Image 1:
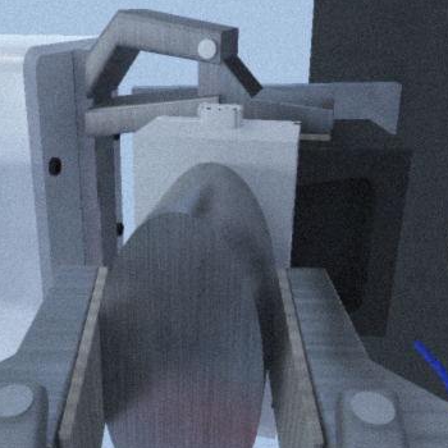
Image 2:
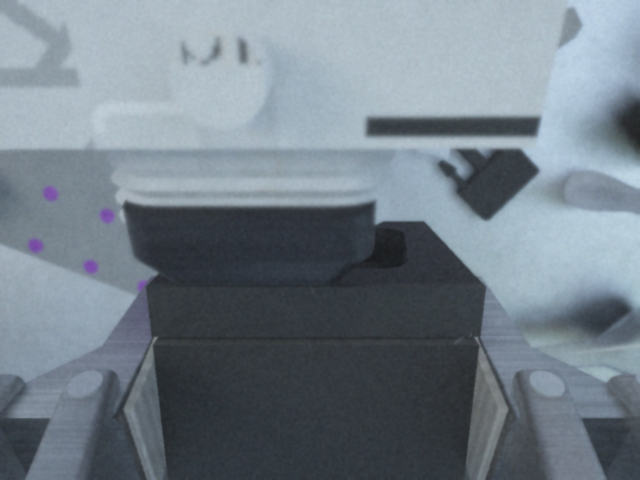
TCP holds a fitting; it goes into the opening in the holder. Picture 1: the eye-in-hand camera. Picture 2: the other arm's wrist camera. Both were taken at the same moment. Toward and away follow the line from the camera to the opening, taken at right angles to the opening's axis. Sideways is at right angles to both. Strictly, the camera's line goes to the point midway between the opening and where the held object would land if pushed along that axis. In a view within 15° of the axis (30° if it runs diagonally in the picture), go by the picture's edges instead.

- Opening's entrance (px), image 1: [318, 248]
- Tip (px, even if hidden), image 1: [235, 226]
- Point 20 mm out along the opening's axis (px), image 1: [336, 284]
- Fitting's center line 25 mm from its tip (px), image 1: [218, 270]
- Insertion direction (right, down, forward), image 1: [0.03, -0.35, 0.94]
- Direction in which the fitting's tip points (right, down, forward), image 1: [0.23, -0.34, 0.91]
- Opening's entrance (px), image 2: [316, 245]
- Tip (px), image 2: [262, 251]
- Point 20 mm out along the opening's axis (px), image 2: [316, 138]
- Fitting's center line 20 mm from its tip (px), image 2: [252, 107]
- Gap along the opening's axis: 5.7 mm
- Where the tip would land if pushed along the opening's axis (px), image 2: [263, 287]
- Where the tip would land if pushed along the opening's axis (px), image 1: [233, 218]
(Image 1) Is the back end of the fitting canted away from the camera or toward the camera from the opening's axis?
Toward
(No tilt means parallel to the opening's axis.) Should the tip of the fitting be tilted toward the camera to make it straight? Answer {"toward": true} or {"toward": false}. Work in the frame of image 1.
{"toward": true}
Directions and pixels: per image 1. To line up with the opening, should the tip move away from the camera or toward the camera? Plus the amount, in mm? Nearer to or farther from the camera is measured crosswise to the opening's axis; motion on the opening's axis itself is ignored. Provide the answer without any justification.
Away, 14.8 mm
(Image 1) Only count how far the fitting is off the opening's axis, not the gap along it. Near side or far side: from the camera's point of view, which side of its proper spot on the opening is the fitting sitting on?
Near side
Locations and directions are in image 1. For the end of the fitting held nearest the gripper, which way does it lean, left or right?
left
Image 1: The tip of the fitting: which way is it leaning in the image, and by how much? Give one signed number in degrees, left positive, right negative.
-10.4°
